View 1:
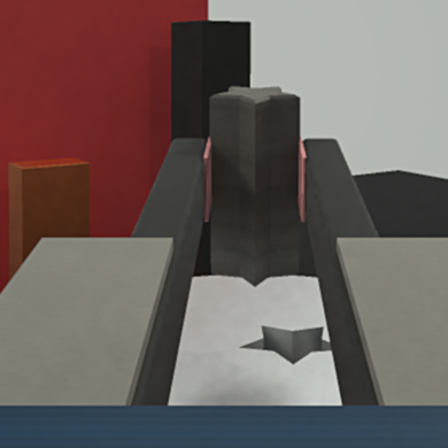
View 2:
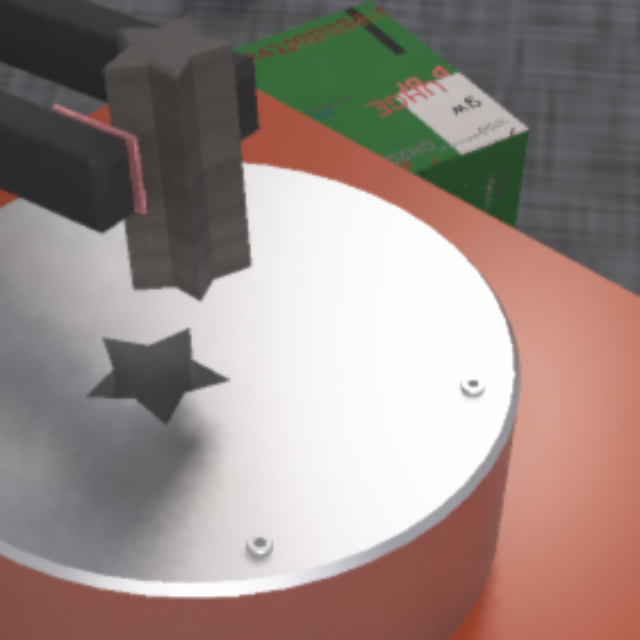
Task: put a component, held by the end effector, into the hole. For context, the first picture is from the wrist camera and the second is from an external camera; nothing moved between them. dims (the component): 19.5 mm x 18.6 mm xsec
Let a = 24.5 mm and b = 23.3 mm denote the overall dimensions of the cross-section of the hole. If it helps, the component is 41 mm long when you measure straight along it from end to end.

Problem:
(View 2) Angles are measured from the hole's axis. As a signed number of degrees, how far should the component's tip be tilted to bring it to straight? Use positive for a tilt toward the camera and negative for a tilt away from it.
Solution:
-5°
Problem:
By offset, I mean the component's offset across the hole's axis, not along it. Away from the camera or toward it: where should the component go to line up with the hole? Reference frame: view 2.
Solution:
Toward it
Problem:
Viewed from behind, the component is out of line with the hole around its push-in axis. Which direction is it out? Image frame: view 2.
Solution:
Counterclockwise
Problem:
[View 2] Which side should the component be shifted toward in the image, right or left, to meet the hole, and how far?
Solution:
Left, 6 mm
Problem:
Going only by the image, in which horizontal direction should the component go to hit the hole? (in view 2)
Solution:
Leftward
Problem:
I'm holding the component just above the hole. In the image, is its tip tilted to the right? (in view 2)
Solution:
Yes
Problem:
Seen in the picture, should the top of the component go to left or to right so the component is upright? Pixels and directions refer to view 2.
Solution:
right
